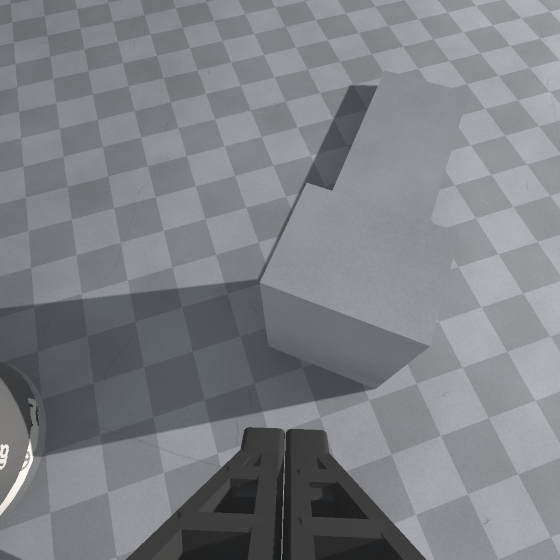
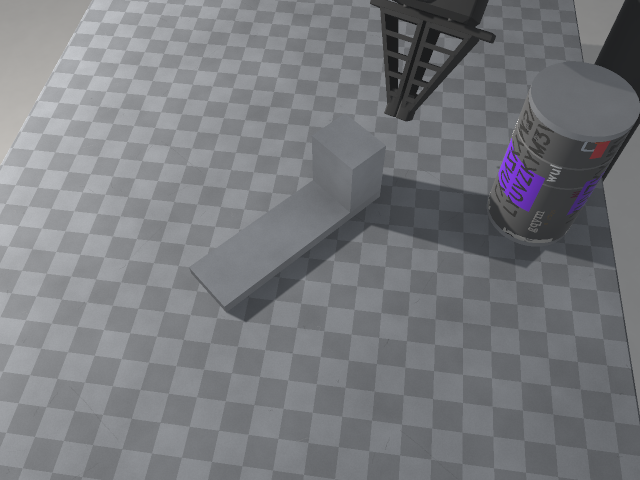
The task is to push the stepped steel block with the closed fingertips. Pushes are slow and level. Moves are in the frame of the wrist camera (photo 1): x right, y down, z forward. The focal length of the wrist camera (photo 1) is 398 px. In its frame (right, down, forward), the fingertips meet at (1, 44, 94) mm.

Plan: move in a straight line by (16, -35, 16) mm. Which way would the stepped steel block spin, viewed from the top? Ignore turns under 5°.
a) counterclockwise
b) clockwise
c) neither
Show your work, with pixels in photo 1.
The push goes from (284, 465) to (341, 310).
In photo 1, it goes mostly up.
The center of mass is at (365, 246). Projected to the push's height, it's at (381, 202).
The push's line passes through the center of mass.
Pushing up, through the center of mass, slides it with almost no turn.
Answer: c
